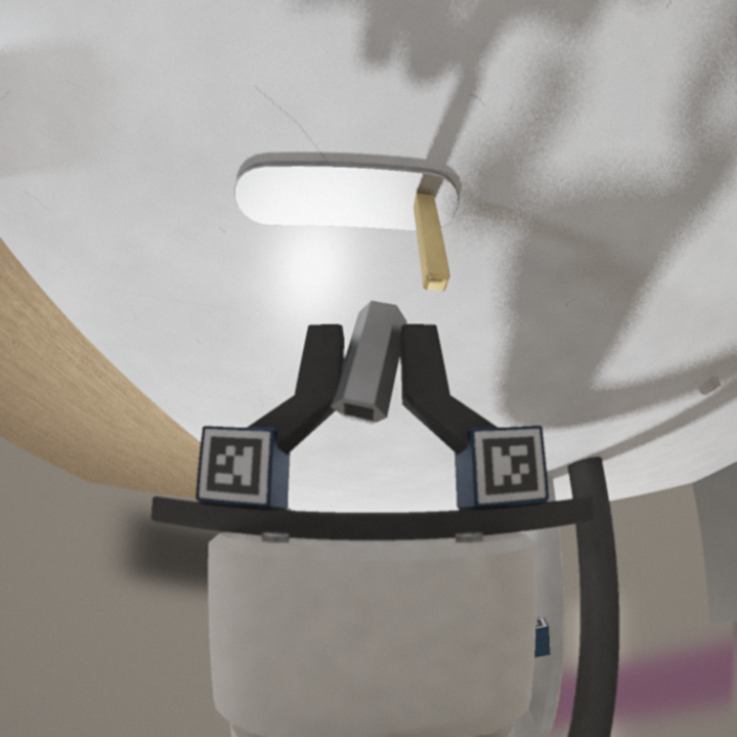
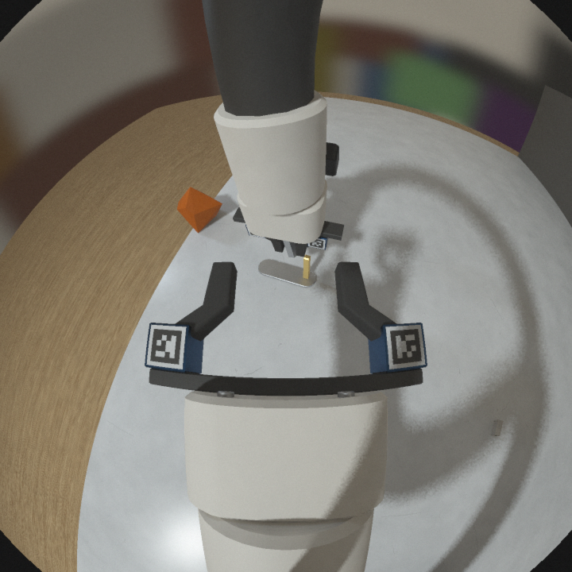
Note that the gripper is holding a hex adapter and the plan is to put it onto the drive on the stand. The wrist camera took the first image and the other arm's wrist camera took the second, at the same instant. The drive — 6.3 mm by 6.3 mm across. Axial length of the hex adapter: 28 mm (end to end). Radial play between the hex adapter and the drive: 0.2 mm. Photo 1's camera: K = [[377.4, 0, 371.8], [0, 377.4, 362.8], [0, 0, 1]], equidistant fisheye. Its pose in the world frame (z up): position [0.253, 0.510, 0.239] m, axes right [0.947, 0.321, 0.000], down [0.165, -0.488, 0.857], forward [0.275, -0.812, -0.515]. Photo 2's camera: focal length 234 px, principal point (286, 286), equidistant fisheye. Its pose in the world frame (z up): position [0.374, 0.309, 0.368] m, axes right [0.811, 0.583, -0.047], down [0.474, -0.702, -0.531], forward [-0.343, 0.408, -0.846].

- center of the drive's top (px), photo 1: (436, 284)
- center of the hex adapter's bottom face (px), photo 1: (383, 315)
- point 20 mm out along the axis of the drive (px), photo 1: (445, 348)
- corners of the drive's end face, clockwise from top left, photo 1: (429, 277), (448, 278), (444, 292), (425, 290)
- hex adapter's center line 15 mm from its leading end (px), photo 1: (370, 363)
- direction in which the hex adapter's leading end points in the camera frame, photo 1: [0.21, -0.83, 0.52]
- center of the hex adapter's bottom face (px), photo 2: (293, 253)
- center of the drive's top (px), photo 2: (307, 256)
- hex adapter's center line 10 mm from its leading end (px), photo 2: (291, 247)
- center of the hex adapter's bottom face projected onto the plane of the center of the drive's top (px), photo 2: (293, 257)
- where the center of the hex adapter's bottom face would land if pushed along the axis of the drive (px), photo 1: (382, 297)

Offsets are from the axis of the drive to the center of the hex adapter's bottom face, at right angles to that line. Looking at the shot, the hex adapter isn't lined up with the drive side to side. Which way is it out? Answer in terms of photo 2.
Left

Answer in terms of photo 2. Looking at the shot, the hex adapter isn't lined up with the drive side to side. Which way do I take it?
Right

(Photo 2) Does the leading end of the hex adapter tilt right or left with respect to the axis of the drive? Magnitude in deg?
11° right

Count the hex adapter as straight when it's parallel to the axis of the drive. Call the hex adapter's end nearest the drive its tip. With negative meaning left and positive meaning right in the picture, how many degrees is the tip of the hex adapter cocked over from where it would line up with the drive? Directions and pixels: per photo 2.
11°

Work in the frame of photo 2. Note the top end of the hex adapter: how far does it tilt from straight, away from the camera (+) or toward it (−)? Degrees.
4°

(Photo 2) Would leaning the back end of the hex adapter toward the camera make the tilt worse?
No

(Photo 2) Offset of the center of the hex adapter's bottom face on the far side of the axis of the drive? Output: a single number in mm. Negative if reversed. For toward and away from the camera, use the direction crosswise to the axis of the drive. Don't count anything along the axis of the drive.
-1.4

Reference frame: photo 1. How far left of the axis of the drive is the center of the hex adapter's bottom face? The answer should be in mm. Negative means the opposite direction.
14.7

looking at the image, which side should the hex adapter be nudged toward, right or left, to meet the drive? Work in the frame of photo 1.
right
